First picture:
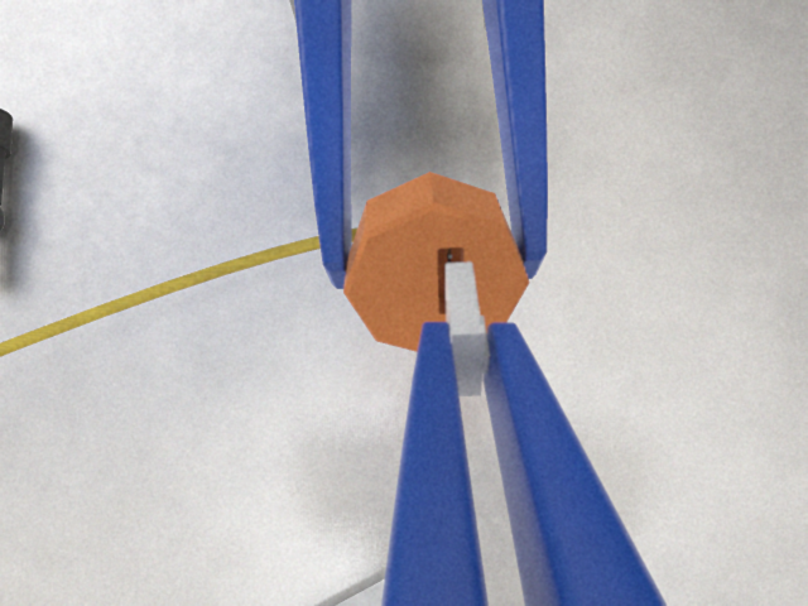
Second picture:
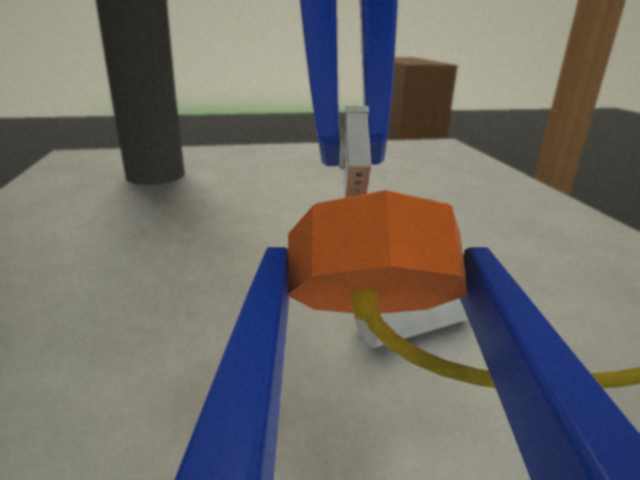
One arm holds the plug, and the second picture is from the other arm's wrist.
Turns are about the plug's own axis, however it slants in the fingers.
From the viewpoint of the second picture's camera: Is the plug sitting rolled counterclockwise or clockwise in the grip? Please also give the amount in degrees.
Clockwise, 5 degrees

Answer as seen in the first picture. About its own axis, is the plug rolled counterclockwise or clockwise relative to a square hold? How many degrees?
Counterclockwise, 5 degrees

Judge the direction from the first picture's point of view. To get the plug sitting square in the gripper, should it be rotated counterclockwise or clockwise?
Clockwise

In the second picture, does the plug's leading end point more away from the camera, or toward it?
Toward

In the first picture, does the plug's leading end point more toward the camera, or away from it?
Away

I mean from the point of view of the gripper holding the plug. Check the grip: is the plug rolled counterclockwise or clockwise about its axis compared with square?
Counterclockwise
